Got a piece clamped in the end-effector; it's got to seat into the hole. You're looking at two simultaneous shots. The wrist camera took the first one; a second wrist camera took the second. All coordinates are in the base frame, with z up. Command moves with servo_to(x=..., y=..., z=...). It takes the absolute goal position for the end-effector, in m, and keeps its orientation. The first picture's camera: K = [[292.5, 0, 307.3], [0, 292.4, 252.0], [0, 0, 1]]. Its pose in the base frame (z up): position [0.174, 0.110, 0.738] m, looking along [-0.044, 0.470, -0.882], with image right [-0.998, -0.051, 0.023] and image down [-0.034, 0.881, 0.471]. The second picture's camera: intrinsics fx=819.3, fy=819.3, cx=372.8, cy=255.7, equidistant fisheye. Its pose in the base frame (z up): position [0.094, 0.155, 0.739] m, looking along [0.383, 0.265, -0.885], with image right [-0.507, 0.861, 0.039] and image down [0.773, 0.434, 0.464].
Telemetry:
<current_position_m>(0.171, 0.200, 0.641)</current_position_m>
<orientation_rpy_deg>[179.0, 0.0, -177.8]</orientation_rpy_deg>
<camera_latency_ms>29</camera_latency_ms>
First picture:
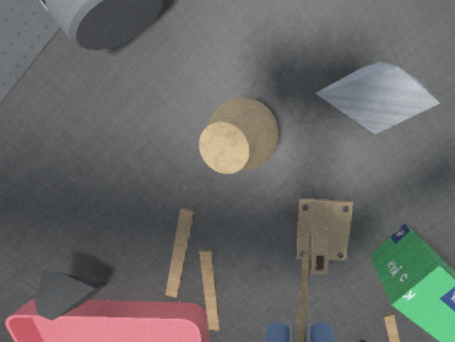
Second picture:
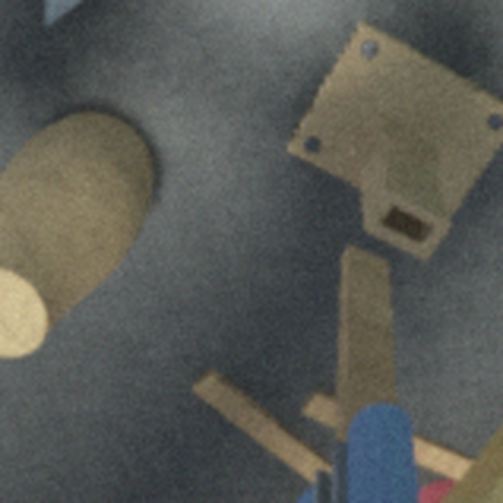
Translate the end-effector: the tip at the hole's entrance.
servo_to(x=0.161, y=0.206, z=0.635)
